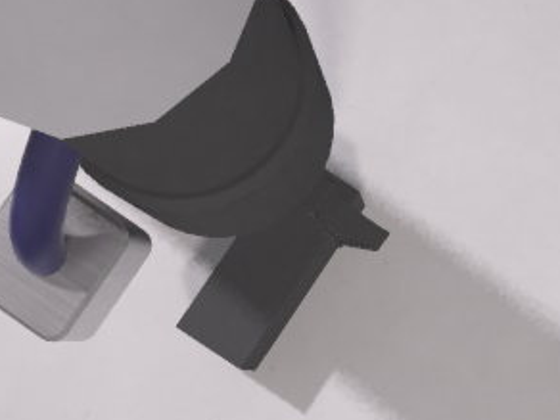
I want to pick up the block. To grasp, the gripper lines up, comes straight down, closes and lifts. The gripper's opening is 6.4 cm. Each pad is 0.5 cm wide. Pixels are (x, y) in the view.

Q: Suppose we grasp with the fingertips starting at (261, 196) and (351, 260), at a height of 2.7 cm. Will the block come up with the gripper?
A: Yes
